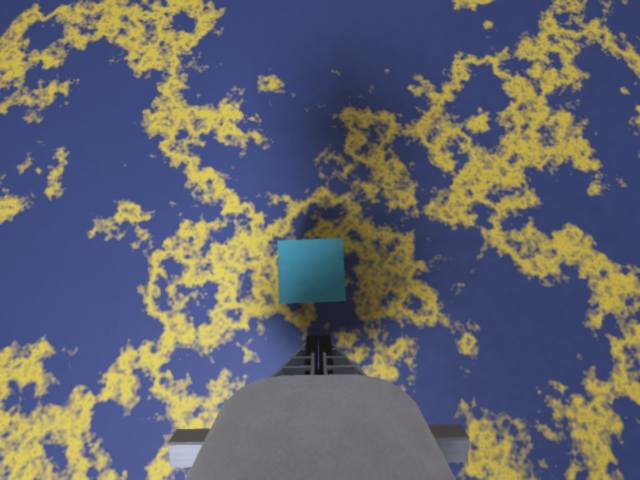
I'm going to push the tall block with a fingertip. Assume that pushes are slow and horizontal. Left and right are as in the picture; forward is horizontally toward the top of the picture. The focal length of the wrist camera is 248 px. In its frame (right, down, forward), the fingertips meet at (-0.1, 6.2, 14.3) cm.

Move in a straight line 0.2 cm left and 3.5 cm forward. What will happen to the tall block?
It slides along with almost no turn.
